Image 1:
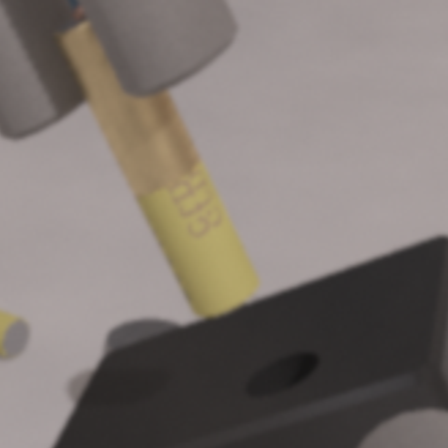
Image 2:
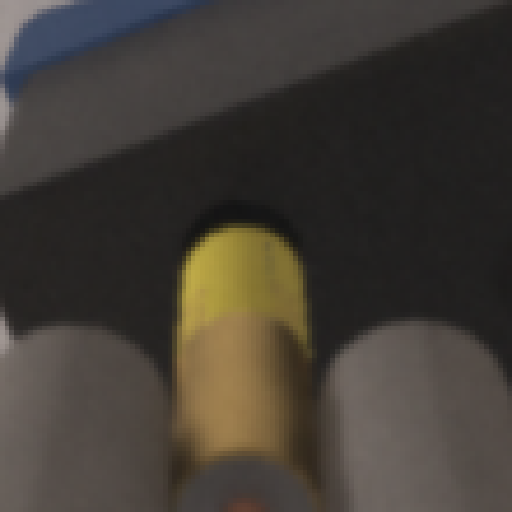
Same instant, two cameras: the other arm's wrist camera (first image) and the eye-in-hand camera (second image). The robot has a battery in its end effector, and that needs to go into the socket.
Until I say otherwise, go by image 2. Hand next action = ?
Move the battery 0.003 m away from the camera. Then push it straight in.
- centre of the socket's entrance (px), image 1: x=282, y=374
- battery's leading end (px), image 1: x=227, y=299
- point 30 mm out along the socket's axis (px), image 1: x=195, y=196
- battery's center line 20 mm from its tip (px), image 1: x=166, y=175
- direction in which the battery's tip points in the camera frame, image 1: [0.46, 0.81, 0.36]
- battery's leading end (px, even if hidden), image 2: x=242, y=281
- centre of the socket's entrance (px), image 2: x=241, y=258
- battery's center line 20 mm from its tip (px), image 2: x=243, y=373
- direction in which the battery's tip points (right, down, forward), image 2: [0.00, -0.41, 0.91]
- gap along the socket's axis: 0.015 m
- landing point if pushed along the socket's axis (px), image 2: x=241, y=224
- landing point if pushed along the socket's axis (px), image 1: x=270, y=387
